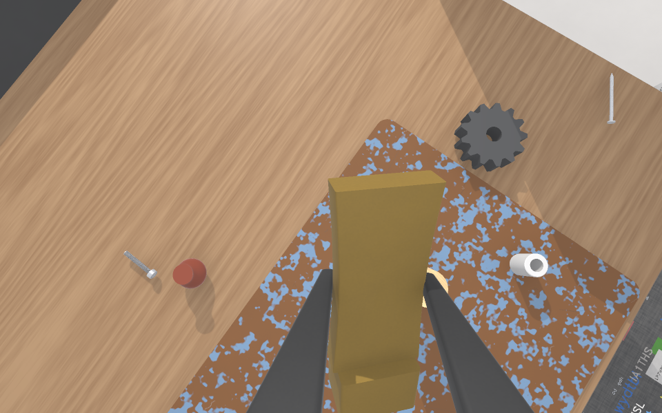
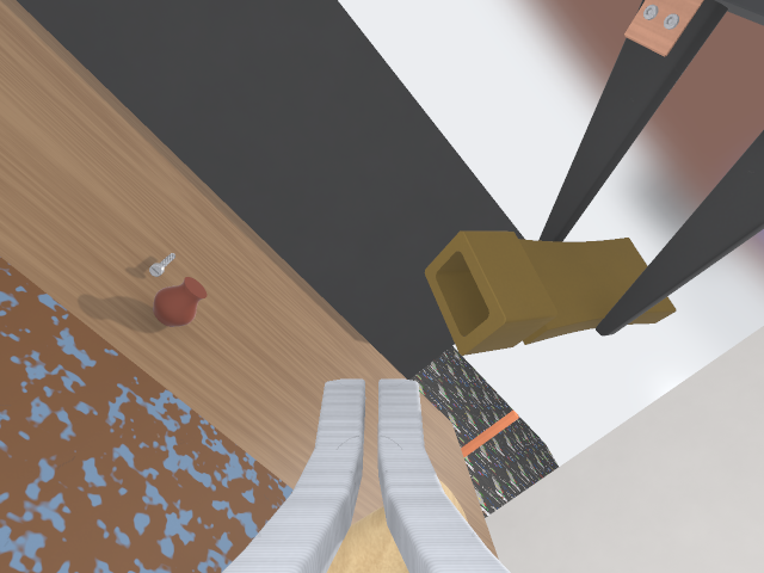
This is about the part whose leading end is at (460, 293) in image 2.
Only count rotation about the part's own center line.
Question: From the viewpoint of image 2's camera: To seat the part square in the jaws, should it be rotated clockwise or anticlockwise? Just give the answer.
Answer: anticlockwise
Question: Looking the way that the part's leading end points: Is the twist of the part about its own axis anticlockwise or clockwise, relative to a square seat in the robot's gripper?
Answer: anticlockwise
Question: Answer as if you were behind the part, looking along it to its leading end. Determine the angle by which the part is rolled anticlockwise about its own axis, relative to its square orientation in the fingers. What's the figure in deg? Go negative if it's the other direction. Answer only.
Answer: 16
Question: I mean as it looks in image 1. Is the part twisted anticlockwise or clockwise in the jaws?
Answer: anticlockwise
